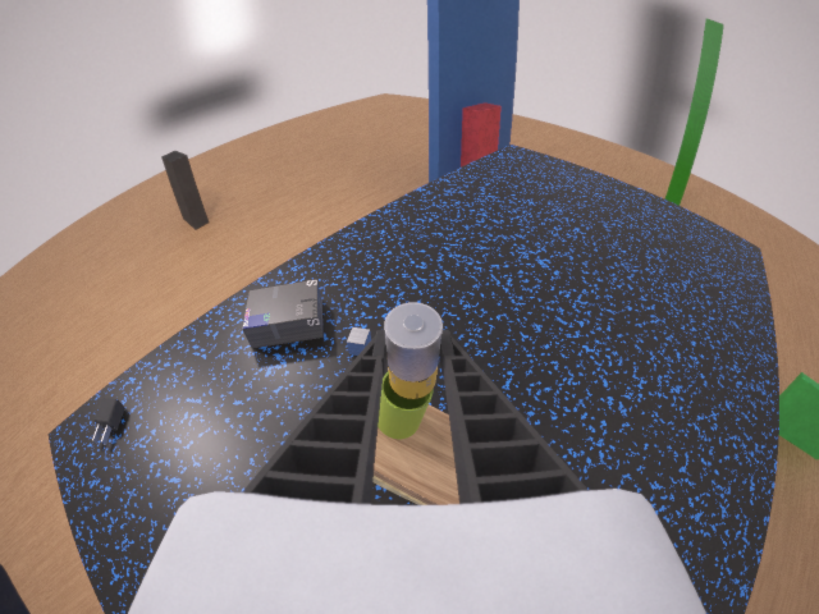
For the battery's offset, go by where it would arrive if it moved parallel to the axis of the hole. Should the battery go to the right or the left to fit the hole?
It should go to the left.
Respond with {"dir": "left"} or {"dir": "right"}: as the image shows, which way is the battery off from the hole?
{"dir": "right"}
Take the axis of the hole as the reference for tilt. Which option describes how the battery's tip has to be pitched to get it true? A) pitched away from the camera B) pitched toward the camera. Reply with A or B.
B
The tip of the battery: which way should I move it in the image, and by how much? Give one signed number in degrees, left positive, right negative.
8°
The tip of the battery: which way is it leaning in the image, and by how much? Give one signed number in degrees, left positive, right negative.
-8°
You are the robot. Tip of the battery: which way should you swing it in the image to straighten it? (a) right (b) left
b
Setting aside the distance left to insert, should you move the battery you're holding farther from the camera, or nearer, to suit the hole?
Nearer
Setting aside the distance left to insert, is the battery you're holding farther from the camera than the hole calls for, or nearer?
Farther
